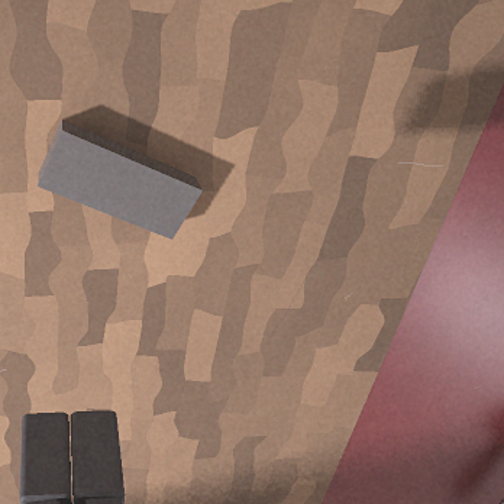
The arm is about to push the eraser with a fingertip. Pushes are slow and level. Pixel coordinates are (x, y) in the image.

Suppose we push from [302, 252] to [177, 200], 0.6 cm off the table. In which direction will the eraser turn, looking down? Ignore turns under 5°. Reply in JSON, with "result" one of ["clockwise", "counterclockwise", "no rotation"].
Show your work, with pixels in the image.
In the image, it goes mostly left.
The center of mass is at [119, 181].
The push's line passes through the center of mass.
Pushing left, through the center of mass, slides it with almost no turn.
Answer: {"result": "no rotation"}
